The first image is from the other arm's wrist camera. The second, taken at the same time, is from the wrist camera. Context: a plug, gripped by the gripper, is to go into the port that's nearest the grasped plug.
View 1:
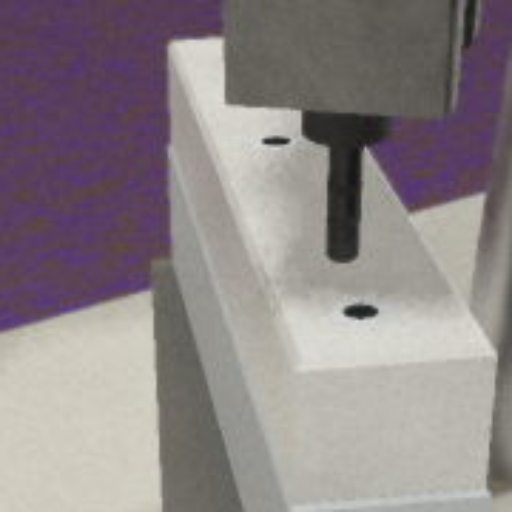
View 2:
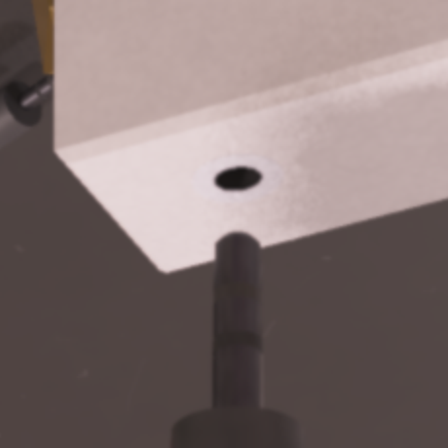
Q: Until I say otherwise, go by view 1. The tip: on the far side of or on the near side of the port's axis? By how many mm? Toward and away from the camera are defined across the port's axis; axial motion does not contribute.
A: 0 mm
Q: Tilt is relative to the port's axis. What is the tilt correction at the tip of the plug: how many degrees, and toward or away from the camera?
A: 5° toward the camera
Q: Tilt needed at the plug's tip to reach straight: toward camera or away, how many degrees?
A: Toward, 5°
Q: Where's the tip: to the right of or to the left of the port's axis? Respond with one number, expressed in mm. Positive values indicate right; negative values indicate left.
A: -2
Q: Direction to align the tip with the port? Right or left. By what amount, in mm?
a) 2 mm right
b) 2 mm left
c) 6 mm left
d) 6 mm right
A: a
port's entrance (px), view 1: (360, 311)
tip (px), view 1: (342, 258)
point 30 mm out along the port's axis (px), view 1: (370, 22)
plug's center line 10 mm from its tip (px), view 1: (345, 167)
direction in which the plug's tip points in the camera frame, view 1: [0.04, 0.75, 0.66]
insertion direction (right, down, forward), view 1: [0.03, 0.81, 0.59]
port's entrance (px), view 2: (237, 178)
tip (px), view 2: (237, 238)
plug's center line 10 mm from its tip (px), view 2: (237, 373)
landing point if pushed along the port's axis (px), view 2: (230, 164)
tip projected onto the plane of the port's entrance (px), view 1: (340, 312)
